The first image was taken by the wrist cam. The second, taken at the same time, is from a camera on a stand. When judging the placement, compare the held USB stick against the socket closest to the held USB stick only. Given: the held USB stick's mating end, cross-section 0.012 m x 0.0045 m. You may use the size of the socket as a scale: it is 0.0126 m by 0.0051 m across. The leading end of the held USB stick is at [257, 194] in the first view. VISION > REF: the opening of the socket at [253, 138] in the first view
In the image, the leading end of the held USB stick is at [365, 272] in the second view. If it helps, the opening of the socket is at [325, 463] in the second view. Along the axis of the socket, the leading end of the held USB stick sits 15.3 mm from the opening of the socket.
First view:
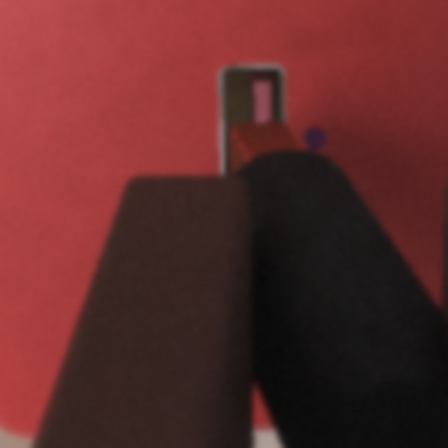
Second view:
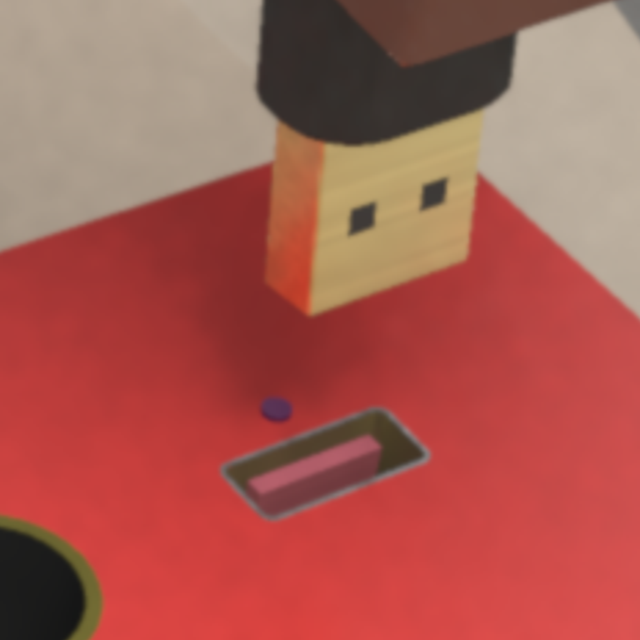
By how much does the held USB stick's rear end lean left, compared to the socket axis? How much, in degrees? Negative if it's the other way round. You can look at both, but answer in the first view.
-8
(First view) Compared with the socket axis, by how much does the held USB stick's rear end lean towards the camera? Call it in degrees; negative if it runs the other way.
-1
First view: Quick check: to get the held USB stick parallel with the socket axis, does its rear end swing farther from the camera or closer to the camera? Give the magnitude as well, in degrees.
1° closer
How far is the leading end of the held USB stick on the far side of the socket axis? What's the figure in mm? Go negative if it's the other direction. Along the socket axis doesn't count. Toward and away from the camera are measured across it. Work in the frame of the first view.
-0.2
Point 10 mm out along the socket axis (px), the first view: [257, 174]
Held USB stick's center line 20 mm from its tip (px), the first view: [307, 286]
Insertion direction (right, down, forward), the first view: [-0.09, -0.38, 0.92]
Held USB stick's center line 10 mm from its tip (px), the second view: [380, 123]
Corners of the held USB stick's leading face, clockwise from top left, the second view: [262, 283], [421, 228], [468, 262], [308, 319]
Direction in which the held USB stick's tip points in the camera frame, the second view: [-0.03, 0.77, 0.64]
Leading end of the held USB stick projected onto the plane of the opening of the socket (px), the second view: [325, 465]
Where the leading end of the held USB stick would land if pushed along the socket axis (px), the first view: [250, 136]
